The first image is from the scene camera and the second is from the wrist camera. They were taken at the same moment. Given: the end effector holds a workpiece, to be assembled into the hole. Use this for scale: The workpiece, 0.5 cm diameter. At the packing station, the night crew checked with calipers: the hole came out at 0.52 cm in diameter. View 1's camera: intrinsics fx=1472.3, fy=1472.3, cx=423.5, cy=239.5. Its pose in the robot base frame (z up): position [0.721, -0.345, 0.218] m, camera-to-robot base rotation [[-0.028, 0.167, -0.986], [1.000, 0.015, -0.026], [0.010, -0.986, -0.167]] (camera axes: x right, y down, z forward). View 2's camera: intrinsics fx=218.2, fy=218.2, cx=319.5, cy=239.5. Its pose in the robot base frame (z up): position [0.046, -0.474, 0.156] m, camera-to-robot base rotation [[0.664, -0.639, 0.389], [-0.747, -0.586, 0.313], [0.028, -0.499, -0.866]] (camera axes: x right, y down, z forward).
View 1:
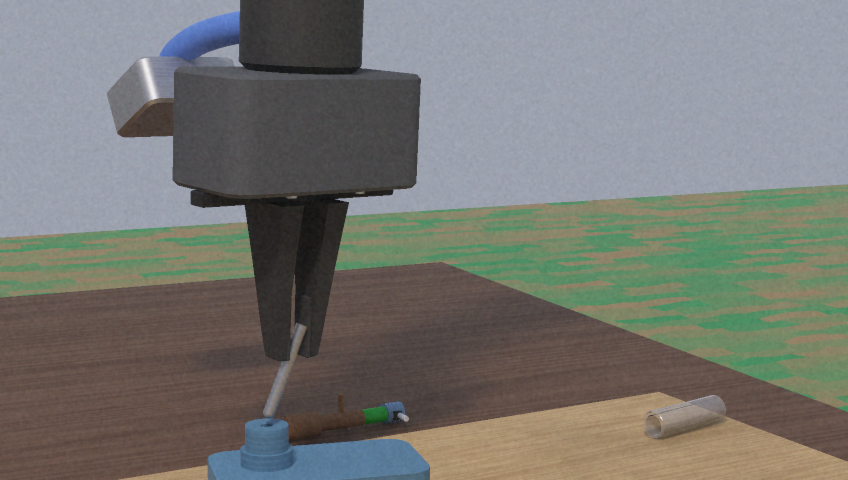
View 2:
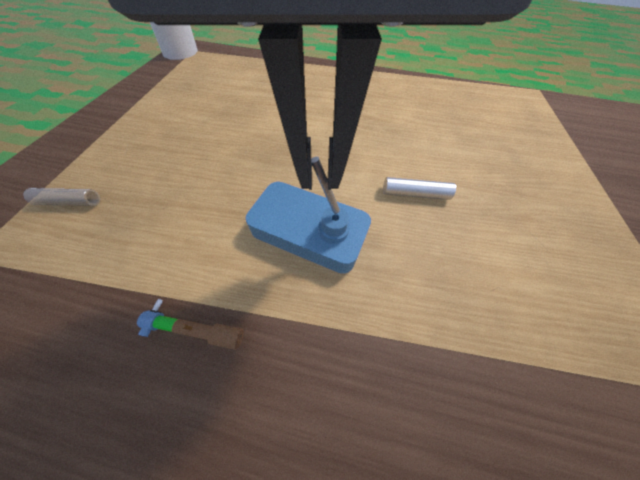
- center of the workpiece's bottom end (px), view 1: (266, 417)
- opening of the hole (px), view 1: (266, 424)
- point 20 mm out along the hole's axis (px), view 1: (266, 378)
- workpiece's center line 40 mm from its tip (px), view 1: (300, 329)
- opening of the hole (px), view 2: (335, 217)
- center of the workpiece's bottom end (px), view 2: (337, 212)
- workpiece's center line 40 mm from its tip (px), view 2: (316, 162)
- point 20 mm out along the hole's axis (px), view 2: (338, 197)
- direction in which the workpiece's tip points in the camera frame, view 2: [0.33, 0.56, 0.76]
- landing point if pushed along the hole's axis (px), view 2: (336, 215)
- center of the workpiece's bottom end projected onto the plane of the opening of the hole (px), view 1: (266, 425)
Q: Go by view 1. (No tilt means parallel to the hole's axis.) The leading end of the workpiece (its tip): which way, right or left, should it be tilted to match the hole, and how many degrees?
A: Right, 21°
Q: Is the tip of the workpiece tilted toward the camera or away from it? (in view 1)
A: toward
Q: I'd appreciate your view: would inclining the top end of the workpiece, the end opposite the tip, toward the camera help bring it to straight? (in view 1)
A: Yes
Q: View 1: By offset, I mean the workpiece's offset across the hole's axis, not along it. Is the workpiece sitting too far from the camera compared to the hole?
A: No
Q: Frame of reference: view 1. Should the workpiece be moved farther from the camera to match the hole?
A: Yes
